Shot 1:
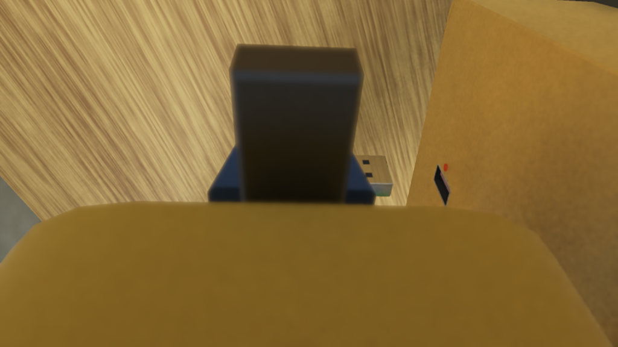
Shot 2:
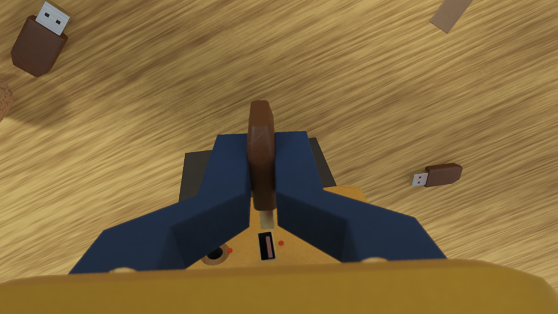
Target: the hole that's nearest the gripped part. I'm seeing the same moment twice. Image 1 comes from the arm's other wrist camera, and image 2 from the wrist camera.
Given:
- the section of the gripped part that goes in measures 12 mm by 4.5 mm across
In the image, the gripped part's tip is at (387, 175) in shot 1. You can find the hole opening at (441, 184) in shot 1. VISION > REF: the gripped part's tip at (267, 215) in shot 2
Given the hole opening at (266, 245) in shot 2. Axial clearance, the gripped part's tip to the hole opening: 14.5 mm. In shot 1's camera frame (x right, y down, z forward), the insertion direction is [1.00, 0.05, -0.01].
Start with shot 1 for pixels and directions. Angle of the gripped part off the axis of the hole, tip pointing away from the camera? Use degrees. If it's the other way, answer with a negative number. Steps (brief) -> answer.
If it were straight, the gripped part would be seen about 79° from end-on
It's seen about 75° from end-on
Its back end leans 79 - 75 = 4° closer to the camera, so its tip points farther from the camera
Answer: 4
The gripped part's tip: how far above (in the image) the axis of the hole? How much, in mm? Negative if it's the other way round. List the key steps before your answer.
Tip at (387, 175), hole at (441, 184)
Gap along the axis ≈ 14.5 mm
Pushed straight in, it lands at (442, 178)
Its miss has a component of 5.9 px up in the image
Scale that way ≈ 3.78 px/mm
Offset = 5.9 / 3.78 = 1.6 mm
Answer: 1.6
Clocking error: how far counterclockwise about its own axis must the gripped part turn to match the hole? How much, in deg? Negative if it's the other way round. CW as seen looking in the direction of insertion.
7
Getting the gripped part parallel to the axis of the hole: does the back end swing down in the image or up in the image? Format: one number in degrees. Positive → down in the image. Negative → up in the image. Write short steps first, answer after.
Tip at (387, 175)
10 mm back along its center line: (349, 174)
If it were straight, that would be at (349, 173)
The difference has a component of 1.2 px down in the image
At about 3.79 px/mm, that's 1.2 / 3.79 = 0.3 mm
Its back end leans asin(0.3 / 10) = 2° that way, so its tip points up in the image
Answer: -2
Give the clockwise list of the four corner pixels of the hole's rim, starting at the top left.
(437, 164), (450, 190), (445, 206), (433, 179)
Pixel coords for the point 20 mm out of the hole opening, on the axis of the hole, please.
(366, 180)
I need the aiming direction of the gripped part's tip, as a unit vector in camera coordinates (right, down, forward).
[1.00, 0.02, 0.05]
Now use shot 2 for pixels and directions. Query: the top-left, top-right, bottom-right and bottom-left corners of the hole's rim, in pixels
(257, 233), (271, 231), (275, 258), (261, 260)
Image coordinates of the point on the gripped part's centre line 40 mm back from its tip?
(259, 113)
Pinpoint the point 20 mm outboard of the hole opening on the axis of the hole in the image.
(262, 204)
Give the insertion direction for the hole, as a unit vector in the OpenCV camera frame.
[0.05, 0.81, 0.58]
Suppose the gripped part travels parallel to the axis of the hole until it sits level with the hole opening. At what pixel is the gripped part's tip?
(270, 243)
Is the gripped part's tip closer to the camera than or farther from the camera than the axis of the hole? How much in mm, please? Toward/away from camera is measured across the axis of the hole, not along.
farther, 0.5 mm
